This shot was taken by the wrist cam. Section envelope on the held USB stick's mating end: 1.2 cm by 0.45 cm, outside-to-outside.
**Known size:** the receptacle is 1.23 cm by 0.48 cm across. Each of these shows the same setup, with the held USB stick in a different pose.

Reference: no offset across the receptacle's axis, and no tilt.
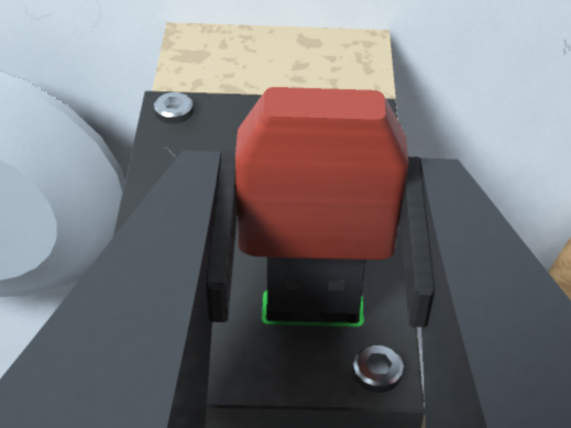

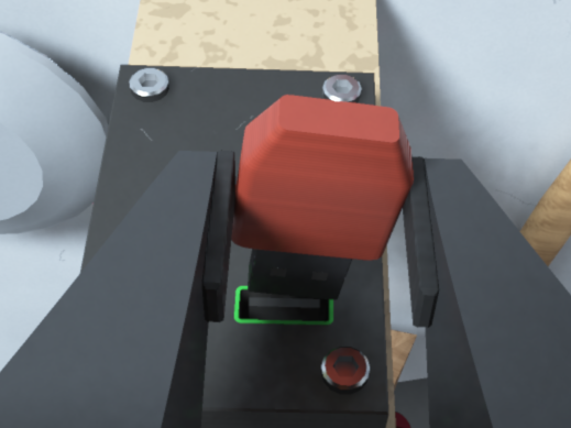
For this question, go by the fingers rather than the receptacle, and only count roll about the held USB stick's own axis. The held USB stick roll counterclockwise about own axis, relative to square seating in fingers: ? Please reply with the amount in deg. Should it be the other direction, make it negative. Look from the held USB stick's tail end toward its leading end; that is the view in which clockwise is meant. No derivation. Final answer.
0.0

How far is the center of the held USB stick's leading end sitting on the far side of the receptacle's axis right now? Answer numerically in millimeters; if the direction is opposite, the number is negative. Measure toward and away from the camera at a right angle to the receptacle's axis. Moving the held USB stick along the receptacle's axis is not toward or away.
+1

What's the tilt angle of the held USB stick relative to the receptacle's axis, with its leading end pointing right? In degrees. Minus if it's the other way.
-7.6

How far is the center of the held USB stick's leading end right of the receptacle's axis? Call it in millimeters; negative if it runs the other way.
+1
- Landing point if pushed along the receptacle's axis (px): (292, 296)
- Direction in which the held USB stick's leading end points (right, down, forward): [-0.17, 0.58, 0.80]
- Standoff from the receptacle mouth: 4 mm

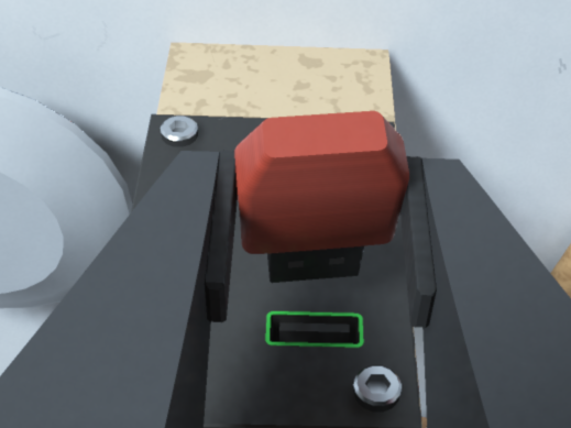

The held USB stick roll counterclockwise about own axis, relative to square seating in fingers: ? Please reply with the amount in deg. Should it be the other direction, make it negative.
+6.9

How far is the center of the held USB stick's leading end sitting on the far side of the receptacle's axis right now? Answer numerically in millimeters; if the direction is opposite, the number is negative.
+5

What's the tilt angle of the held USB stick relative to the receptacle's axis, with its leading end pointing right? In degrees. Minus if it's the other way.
-1.0

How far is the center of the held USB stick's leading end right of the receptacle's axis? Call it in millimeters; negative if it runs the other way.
-1
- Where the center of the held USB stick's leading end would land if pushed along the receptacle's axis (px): (310, 299)
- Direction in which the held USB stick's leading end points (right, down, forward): [-0.04, 0.46, 0.88]
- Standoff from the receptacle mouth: 7 mm

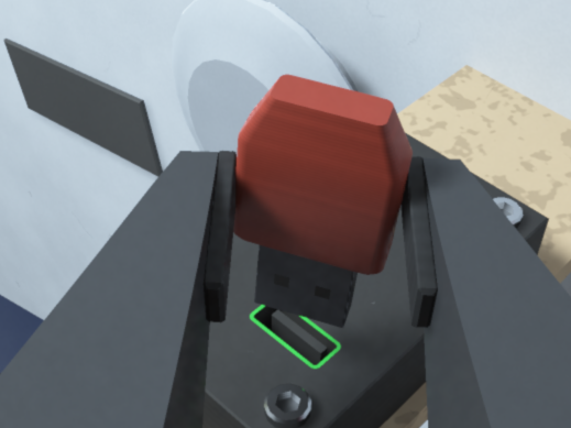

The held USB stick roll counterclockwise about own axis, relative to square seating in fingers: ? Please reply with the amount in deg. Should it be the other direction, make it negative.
-16.0

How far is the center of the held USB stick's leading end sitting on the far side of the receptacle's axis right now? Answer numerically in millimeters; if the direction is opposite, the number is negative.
-3

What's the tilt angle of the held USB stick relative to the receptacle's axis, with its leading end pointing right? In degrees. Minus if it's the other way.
-3.8

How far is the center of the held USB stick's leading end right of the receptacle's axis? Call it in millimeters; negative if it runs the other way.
+1
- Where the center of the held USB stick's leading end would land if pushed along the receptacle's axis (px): (300, 351)
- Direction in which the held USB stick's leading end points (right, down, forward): [-0.11, 0.72, 0.68]
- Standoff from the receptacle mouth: 10 mm

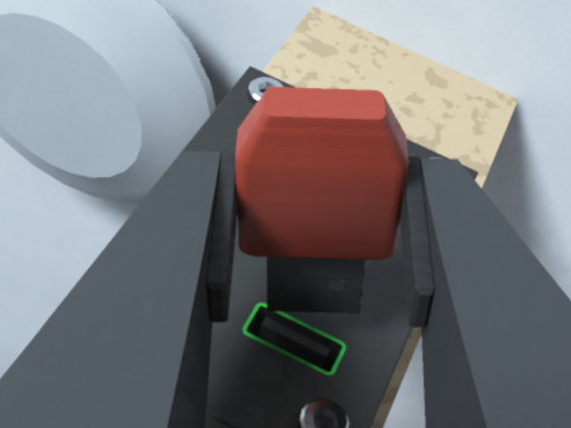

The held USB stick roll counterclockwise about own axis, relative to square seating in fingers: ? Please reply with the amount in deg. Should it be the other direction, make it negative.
0.0

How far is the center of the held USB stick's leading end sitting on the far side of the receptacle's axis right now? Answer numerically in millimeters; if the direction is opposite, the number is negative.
+4

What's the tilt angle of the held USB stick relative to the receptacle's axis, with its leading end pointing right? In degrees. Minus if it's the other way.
+11.3

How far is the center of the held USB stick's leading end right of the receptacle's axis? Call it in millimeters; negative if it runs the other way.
0
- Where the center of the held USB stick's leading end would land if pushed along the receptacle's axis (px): (306, 316)
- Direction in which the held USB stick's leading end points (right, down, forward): [-0.04, 0.70, 0.72]
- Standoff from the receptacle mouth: 4 mm

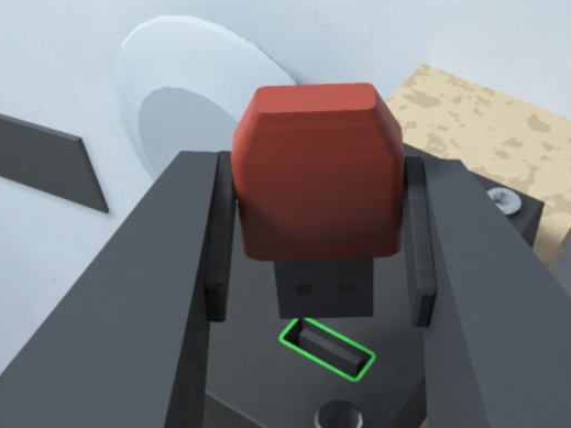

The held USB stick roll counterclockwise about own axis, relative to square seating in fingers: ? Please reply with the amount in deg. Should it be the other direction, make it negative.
-0.1

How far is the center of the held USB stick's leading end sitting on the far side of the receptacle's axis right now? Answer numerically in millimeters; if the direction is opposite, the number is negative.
-2

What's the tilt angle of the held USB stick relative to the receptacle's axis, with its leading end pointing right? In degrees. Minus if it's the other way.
+3.6

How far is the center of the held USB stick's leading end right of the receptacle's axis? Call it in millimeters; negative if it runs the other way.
0
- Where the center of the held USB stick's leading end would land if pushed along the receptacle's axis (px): (324, 358)
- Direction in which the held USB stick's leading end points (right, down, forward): [0.04, 0.74, 0.67]
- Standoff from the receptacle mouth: 11 mm

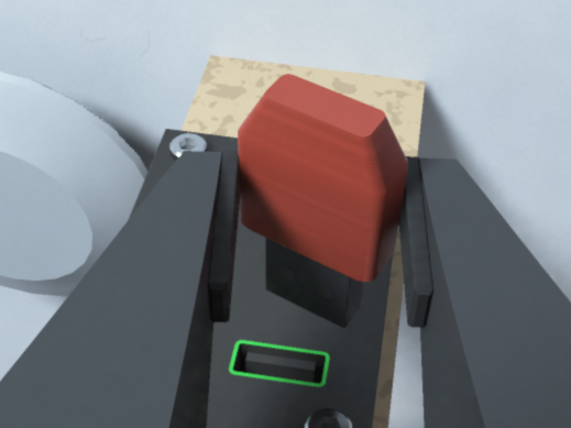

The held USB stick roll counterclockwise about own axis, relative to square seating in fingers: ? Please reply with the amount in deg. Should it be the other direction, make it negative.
-30.2

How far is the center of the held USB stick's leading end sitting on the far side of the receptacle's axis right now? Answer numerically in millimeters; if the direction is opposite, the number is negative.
+3

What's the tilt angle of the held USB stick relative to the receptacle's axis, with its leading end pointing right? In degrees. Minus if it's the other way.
-0.1

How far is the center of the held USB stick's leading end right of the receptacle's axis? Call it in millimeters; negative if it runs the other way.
+4
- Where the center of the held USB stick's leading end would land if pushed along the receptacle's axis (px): (310, 346)
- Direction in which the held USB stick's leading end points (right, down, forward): [-0.04, 0.69, 0.73]
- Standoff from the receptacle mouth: 11 mm

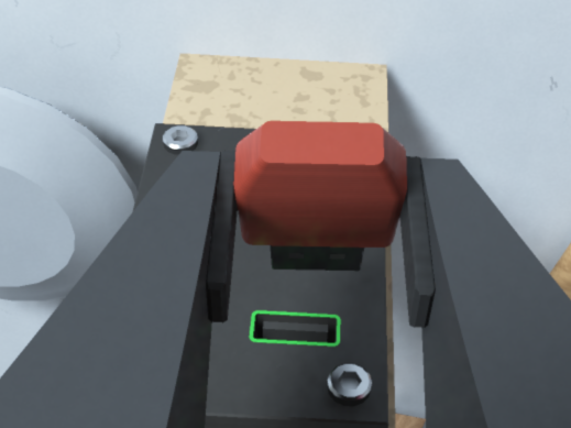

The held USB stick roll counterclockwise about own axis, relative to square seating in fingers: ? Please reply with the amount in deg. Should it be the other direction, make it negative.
+0.2

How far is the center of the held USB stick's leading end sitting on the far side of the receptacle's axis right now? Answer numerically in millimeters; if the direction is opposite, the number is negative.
+1

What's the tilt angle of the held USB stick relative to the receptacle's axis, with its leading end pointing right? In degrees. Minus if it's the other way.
+0.4

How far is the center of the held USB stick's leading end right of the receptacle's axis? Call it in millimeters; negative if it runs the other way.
+2
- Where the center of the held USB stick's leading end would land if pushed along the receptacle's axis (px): (312, 324)
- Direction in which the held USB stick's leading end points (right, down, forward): [-0.02, 0.40, 0.92]
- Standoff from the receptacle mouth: 16 mm
